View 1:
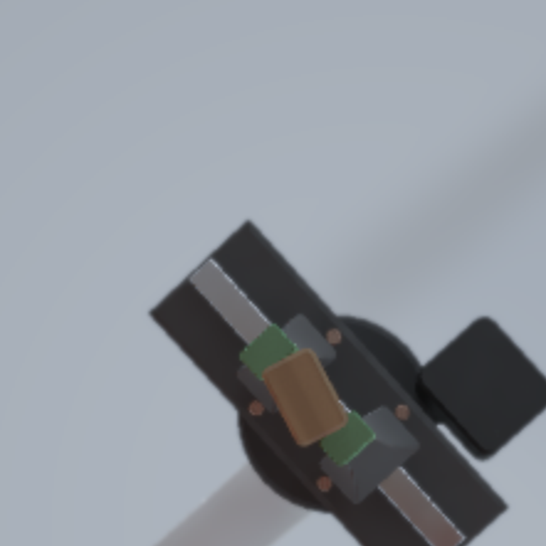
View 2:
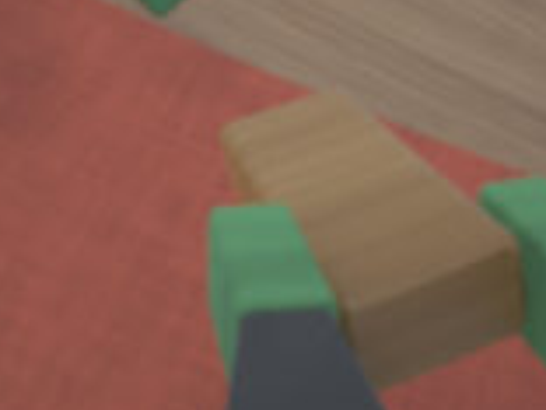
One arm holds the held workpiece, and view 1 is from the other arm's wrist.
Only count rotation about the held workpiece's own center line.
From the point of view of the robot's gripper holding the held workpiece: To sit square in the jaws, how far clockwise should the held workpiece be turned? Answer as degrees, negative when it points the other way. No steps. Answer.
15
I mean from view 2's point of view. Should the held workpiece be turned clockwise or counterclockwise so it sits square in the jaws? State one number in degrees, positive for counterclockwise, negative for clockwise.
-15
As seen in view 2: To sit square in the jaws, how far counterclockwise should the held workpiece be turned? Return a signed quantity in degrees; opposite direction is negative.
-15
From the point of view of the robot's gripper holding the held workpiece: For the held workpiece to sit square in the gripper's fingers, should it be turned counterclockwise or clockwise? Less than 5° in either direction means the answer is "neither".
clockwise
